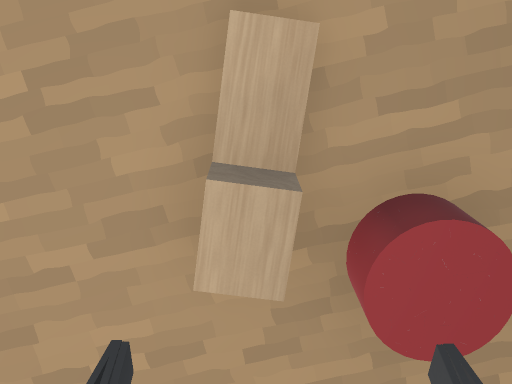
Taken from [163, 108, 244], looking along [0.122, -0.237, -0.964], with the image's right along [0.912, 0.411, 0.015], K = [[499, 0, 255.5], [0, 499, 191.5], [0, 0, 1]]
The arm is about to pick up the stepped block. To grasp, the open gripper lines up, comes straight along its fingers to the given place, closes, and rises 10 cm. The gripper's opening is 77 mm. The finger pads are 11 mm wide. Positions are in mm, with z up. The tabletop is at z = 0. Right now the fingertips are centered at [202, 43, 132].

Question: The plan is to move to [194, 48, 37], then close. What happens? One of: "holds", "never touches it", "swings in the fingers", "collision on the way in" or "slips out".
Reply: holds

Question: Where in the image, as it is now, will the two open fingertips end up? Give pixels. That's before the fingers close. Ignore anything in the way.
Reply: [167, 214] and [344, 216]

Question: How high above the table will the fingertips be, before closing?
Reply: 37 mm

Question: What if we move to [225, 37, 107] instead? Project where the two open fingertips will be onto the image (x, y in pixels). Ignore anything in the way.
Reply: [214, 352] and [458, 354]
